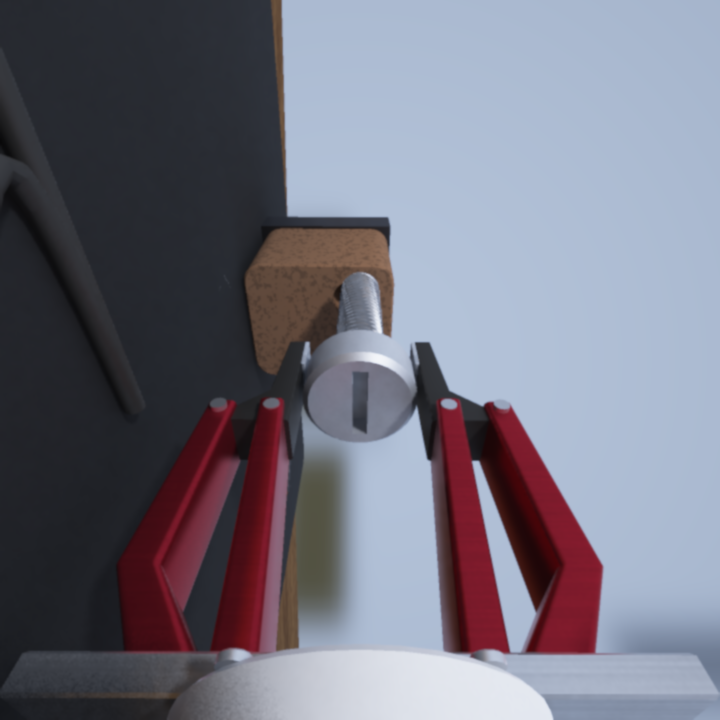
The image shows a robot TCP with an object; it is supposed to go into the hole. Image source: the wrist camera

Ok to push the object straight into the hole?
Not yet. Move the object 4.3 mm left and 11.3 mm to the far side. Then push it straight in.
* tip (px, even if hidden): [360, 289]
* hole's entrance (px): [351, 299]
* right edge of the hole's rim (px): [371, 299]
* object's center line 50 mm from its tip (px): [360, 338]
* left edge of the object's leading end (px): [342, 289]
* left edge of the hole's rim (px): [332, 299]
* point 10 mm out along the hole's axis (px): [351, 307]
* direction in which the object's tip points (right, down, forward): [0.00, -0.54, 0.84]
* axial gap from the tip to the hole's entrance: 12.6 mm
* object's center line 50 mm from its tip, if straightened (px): [360, 339]
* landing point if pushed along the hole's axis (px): [359, 280]
